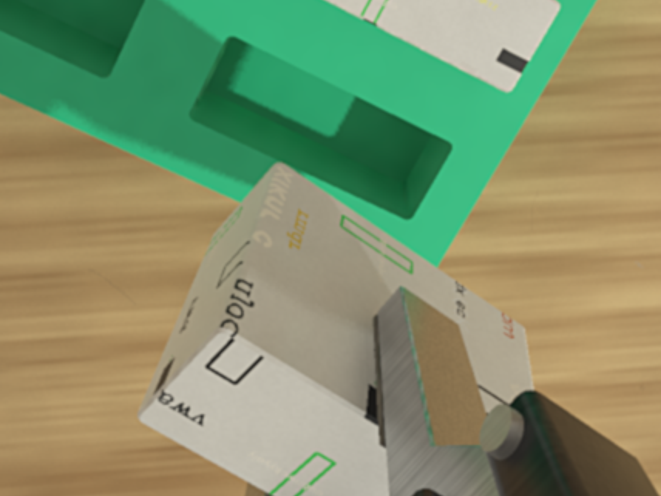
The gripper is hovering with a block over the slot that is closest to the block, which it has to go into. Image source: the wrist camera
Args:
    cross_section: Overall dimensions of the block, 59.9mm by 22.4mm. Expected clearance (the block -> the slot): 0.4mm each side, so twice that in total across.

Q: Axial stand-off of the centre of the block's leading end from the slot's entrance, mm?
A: 42.9 mm
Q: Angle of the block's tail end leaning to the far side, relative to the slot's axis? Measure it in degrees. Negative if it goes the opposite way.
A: 10
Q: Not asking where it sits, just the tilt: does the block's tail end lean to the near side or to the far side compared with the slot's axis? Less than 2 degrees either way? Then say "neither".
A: Far side
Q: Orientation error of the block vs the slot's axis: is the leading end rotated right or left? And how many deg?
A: 5 degrees right
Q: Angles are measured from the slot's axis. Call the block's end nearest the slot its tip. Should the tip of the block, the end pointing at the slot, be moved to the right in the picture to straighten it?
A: No
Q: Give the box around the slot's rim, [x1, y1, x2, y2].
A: [186, 33, 455, 222]
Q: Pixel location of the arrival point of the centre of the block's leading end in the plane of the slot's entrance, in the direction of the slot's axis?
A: [367, 189]
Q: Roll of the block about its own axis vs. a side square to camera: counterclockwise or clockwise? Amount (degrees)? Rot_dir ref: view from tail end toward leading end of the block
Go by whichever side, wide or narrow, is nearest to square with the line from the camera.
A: 33 degrees clockwise
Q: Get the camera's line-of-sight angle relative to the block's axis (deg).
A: 41
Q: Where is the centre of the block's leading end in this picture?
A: [372, 283]
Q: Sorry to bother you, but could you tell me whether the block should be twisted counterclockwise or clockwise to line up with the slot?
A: Counterclockwise
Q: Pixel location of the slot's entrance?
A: [322, 131]
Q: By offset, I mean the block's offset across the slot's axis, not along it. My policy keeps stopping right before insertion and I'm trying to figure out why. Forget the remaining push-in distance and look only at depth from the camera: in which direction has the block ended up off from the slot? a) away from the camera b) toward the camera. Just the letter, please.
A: a
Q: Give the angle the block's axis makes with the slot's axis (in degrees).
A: 11
